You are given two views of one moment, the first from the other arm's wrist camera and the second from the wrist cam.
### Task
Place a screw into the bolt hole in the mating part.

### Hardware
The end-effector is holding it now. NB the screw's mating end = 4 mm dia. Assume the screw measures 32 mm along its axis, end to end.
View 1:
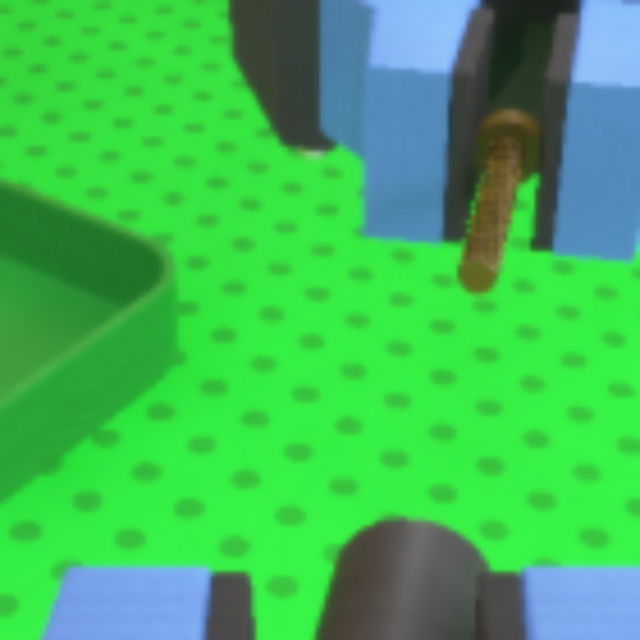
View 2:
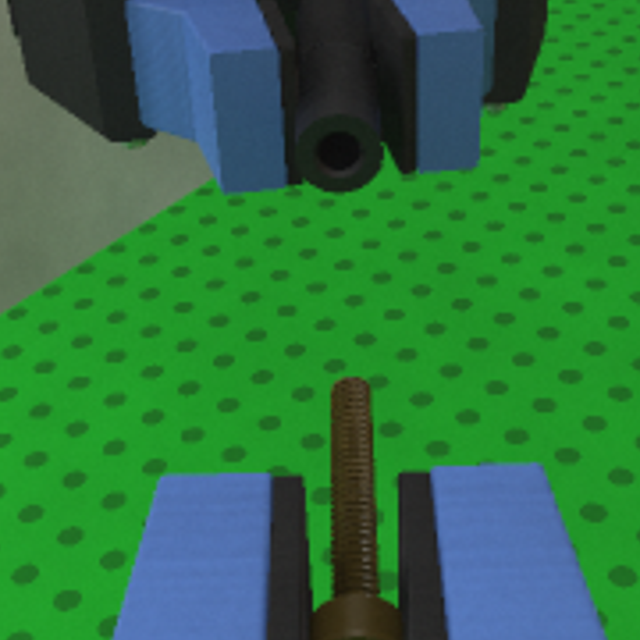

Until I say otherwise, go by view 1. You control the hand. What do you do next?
It's lined up and straight, so push it straight in.
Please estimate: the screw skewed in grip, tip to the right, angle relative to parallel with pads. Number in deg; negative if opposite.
-1
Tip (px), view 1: (477, 277)
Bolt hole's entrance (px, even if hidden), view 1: (413, 582)
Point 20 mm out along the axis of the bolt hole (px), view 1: (448, 422)
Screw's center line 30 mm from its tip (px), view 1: (508, 147)
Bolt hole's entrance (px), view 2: (339, 154)
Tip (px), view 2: (351, 390)
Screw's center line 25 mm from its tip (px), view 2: (355, 594)
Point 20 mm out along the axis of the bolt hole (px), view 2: (342, 244)
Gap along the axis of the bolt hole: 44.6 mm
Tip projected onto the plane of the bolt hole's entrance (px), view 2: (341, 156)
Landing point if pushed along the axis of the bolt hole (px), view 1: (408, 584)
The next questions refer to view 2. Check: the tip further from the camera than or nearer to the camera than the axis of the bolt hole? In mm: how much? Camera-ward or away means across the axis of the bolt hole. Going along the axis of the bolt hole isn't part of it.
Further, 0.2 mm
